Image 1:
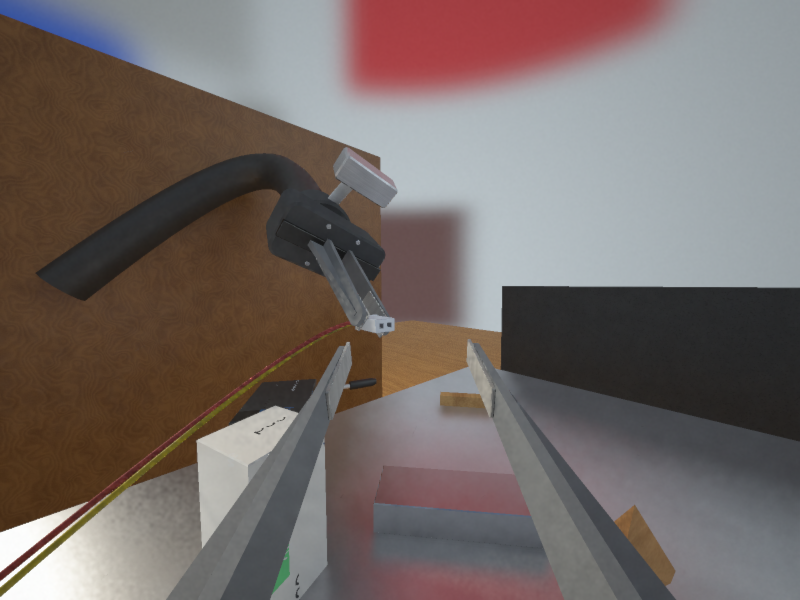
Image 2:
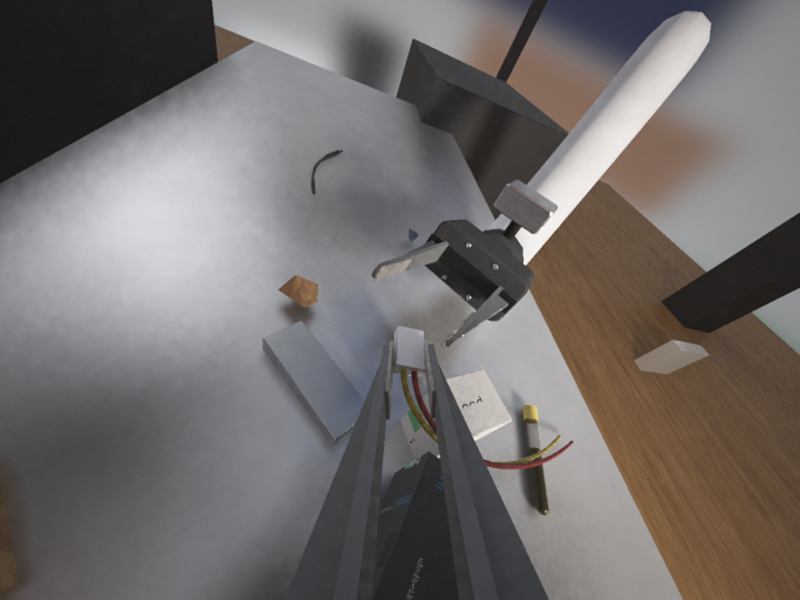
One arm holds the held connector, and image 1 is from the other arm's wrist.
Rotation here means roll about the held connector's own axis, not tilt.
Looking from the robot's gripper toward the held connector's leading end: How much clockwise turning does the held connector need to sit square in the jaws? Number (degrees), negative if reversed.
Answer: -21.6
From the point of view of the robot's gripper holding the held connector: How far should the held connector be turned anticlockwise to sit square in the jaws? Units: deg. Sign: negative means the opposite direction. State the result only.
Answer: 21.6
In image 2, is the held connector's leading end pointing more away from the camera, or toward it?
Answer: Away
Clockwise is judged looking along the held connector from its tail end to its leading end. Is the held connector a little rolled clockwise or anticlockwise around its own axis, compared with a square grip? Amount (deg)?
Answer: Clockwise, 21.6 deg
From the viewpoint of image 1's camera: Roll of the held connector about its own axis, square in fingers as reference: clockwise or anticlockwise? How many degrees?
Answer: Anticlockwise, 21.6 deg
